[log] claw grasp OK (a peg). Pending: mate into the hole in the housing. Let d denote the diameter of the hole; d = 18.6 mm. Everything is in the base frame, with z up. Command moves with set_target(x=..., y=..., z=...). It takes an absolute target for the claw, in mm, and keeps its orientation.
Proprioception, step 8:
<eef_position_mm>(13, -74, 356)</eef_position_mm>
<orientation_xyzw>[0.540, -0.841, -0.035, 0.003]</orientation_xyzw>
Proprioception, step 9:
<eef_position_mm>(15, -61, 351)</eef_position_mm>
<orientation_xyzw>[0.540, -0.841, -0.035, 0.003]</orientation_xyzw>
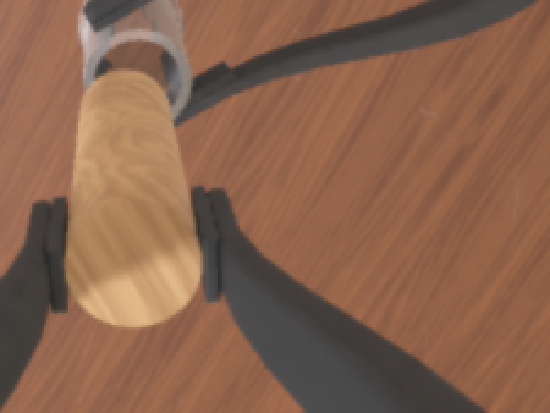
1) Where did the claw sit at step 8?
(13, -74, 356)
